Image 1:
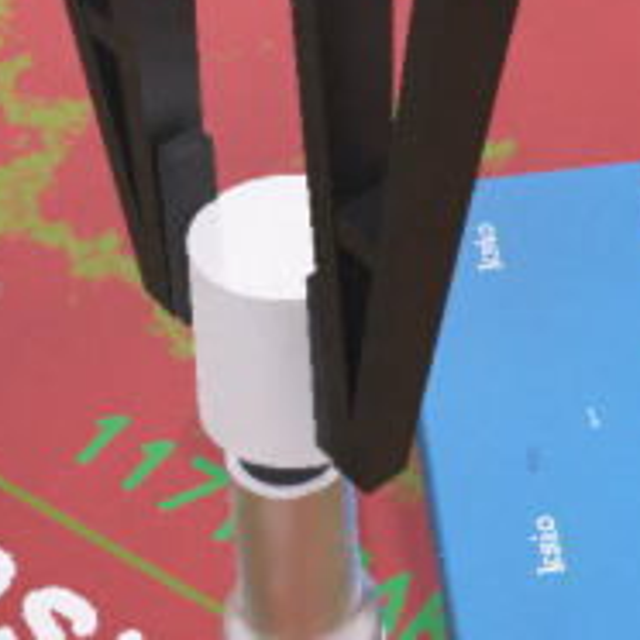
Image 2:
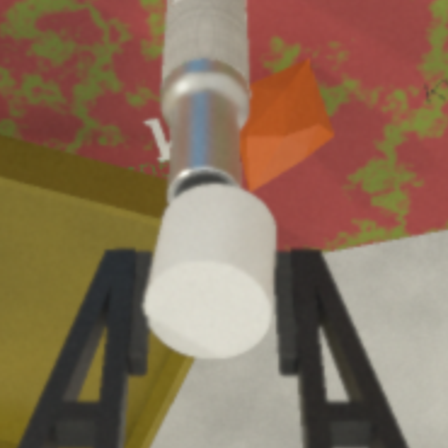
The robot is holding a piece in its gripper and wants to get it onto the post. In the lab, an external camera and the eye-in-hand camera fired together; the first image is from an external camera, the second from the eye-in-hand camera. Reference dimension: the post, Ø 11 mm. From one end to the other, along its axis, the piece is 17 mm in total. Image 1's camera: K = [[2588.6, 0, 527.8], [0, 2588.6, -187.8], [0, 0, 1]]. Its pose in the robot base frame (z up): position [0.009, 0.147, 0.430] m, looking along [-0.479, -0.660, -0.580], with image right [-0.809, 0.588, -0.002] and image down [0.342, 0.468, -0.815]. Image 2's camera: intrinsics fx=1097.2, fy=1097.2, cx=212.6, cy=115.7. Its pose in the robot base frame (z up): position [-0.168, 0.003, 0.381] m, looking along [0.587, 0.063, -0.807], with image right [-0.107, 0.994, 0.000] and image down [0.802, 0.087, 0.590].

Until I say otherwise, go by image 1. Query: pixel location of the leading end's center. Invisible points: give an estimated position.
[297, 403]
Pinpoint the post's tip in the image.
[288, 445]
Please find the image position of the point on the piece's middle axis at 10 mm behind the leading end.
[293, 308]
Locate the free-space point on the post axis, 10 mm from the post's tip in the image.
[281, 365]
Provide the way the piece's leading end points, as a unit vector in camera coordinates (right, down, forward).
[-0.01, 0.88, 0.47]
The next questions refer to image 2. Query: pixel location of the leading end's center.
[219, 230]
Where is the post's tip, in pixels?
[204, 197]
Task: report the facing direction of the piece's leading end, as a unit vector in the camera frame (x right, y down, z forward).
[0.09, -0.51, 0.86]
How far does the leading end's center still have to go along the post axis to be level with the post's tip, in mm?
7.2 mm
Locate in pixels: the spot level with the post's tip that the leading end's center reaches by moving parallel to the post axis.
[218, 197]
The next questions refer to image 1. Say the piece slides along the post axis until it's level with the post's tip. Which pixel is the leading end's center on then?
[302, 460]
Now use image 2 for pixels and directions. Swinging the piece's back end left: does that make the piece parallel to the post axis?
no
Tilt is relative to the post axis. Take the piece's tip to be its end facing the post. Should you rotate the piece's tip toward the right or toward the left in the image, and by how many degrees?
Toward the left, 5.3°
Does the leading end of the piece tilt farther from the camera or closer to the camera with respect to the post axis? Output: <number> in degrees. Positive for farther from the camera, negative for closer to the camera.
5.4
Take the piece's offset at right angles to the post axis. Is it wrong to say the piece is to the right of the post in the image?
No
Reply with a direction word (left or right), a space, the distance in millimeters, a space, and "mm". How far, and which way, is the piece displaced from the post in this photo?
right 2.1 mm
